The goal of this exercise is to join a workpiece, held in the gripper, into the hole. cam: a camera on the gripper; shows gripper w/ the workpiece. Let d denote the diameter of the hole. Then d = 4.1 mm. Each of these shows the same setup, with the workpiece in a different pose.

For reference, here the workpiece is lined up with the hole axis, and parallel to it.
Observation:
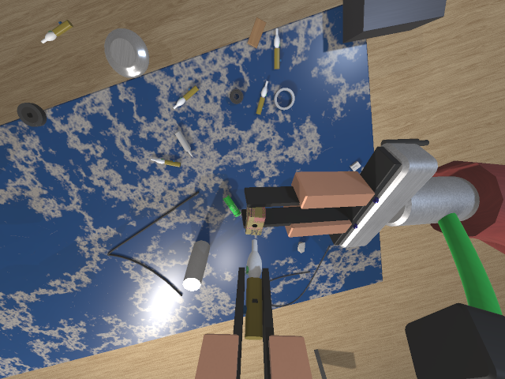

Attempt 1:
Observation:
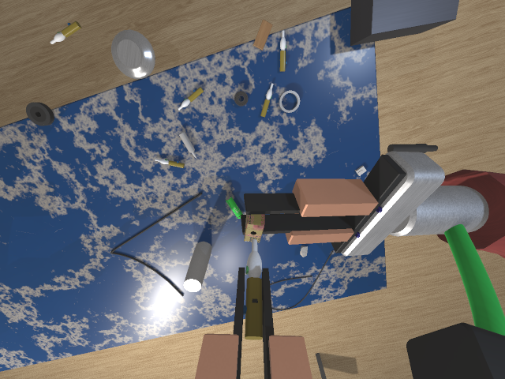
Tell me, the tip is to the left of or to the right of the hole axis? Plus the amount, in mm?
1.1 mm right
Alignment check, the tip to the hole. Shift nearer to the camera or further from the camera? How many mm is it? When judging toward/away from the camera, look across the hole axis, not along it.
1.5 mm further
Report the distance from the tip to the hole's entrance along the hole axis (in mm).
7.1

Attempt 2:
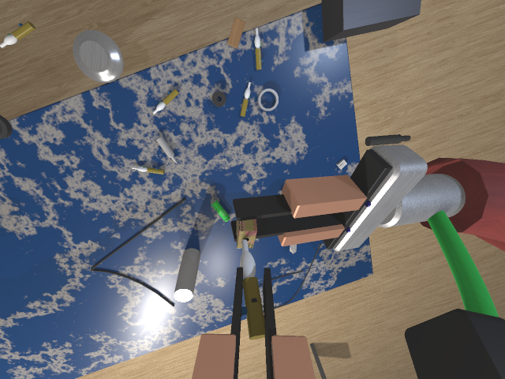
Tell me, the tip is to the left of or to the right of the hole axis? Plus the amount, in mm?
1.4 mm left
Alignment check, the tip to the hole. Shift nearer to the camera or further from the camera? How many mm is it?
0.2 mm further
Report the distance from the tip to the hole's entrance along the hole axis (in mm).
1.1
